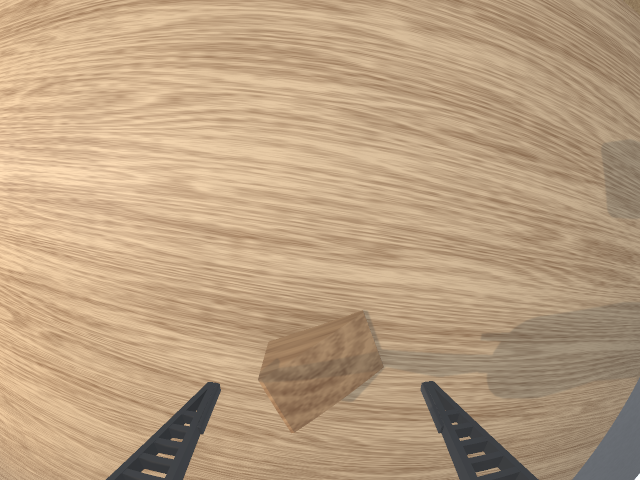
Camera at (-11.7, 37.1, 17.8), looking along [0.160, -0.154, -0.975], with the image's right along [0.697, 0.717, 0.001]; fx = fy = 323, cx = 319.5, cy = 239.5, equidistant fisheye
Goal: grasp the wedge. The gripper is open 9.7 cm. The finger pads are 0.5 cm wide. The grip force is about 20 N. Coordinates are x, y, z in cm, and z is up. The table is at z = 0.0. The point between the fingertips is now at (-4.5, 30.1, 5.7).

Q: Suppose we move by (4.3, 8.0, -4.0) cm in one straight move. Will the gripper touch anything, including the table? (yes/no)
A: no

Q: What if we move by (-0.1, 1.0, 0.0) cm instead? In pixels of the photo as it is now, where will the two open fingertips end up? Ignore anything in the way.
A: (229, 375) and (434, 372)

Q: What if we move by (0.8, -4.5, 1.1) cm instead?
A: (180, 444) and (363, 455)

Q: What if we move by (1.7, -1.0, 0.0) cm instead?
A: (234, 415) and (423, 413)

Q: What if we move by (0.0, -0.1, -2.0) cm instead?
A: (228, 365) and (409, 364)

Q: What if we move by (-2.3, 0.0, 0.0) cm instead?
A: (184, 356) and (392, 360)

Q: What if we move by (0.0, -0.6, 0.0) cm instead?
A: (213, 392) and (410, 393)

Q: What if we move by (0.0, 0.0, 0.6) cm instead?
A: (217, 393) and (423, 392)
